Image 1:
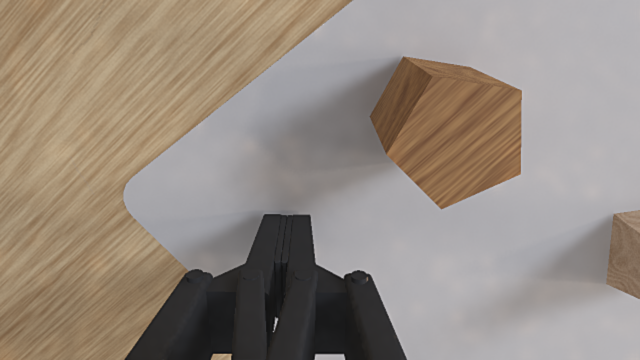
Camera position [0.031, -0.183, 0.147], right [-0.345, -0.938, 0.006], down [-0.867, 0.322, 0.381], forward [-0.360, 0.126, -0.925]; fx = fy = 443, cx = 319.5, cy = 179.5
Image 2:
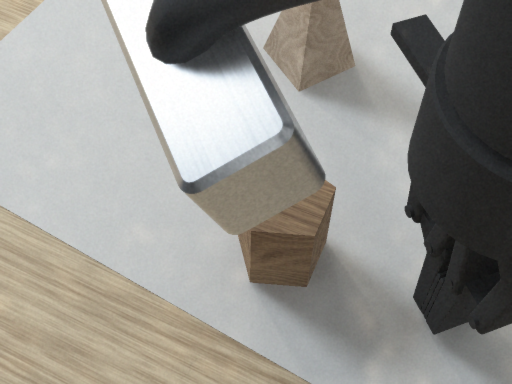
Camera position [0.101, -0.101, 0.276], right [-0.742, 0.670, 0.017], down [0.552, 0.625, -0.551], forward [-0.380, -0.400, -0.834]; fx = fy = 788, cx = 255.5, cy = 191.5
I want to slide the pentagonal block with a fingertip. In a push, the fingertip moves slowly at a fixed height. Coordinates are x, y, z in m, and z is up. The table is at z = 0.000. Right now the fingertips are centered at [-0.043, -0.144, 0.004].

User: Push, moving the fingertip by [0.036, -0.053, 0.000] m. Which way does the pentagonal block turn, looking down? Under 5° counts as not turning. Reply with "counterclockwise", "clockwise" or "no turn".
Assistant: clockwise

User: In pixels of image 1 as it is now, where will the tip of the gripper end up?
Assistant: [398, 101]

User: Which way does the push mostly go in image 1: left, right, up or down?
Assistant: up

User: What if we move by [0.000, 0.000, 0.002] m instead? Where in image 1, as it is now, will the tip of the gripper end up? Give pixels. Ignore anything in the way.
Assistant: [287, 243]
